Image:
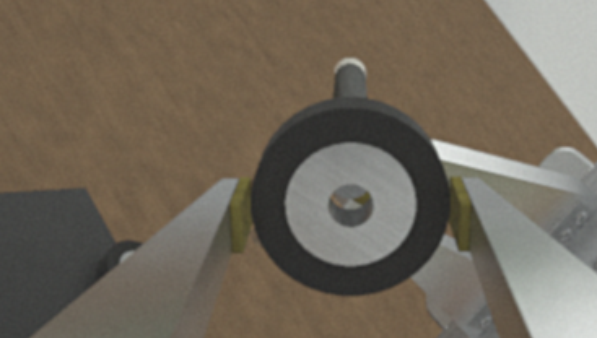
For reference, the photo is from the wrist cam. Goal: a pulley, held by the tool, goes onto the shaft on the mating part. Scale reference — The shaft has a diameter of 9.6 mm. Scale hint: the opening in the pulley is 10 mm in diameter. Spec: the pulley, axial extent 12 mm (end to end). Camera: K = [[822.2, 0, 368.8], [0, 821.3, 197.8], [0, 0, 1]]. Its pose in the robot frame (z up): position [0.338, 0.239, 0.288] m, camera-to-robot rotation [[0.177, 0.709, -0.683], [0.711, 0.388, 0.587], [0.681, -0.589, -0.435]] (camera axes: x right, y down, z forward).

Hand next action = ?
It's lined up and straight, so slide it straight on.
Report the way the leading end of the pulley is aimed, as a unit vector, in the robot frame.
[-0.88, 0.41, -0.24]
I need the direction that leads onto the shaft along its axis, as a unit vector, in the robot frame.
[-0.88, 0.41, -0.23]
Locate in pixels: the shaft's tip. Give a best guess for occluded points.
(350, 179)
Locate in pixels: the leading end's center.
(350, 188)
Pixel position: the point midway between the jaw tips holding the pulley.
(350, 199)
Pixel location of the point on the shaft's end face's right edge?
(370, 179)
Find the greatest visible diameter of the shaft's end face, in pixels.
40 px
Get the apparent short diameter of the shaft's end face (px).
38 px
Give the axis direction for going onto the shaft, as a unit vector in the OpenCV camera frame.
[-0.02, -0.33, 0.94]
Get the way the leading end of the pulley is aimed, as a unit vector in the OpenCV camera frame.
[-0.03, -0.33, 0.94]
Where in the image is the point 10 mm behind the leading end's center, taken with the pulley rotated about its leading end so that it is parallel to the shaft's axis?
(350, 203)
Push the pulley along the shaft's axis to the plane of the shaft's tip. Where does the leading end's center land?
(350, 179)
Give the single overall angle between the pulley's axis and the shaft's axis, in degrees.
0°
